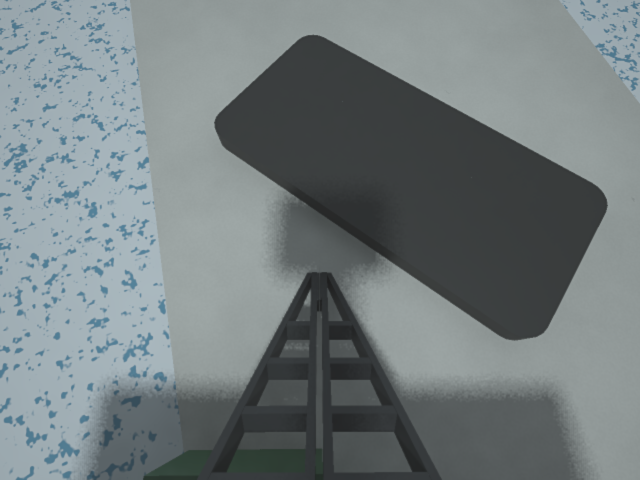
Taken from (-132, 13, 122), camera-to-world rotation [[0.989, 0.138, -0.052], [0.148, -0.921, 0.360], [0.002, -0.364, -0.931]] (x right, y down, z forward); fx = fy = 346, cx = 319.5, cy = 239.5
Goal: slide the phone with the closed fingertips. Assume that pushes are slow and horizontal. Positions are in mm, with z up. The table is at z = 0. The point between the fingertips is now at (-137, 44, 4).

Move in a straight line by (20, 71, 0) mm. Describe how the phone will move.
It slides, and turns clockwise by about 25° (seen from above).

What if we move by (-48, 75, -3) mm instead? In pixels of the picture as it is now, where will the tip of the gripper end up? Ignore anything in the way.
(236, 100)
